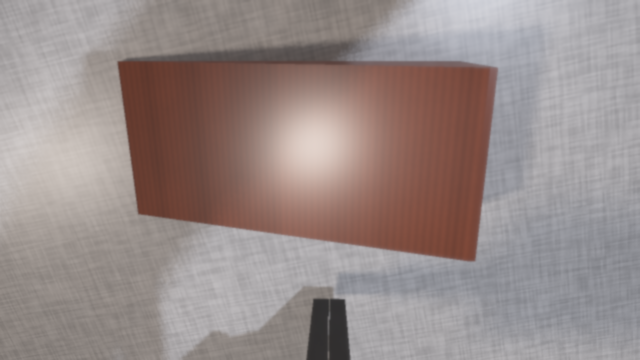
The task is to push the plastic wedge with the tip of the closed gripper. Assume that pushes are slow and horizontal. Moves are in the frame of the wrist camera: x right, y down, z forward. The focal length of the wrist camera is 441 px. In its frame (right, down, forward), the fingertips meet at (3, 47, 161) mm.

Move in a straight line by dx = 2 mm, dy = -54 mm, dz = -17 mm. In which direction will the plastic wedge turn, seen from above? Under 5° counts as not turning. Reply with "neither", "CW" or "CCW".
neither

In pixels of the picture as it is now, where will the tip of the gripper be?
(335, 156)

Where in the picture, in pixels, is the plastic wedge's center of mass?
(335, 149)
